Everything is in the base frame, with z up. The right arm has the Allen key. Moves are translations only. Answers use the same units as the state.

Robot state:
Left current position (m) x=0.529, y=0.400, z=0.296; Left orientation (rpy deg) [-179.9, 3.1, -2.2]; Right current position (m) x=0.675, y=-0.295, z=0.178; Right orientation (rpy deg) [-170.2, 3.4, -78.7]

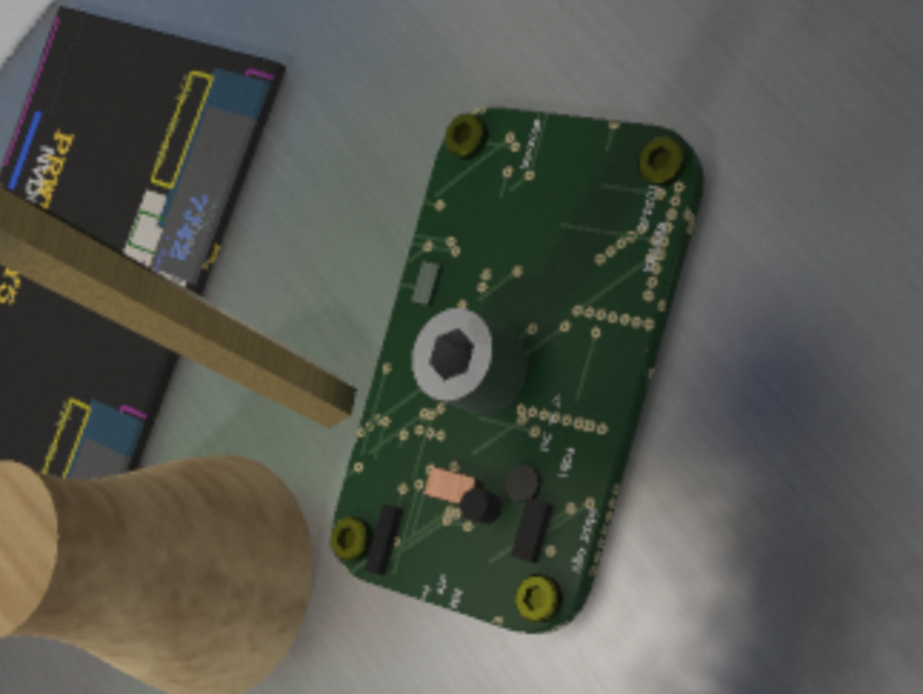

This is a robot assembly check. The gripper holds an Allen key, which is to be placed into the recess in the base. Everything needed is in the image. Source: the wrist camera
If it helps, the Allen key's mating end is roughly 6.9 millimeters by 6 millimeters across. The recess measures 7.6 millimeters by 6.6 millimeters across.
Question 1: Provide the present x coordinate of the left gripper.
0.529
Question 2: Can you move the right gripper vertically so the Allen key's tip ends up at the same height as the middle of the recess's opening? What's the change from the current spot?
x=0.000, y=0.000, z=-0.018
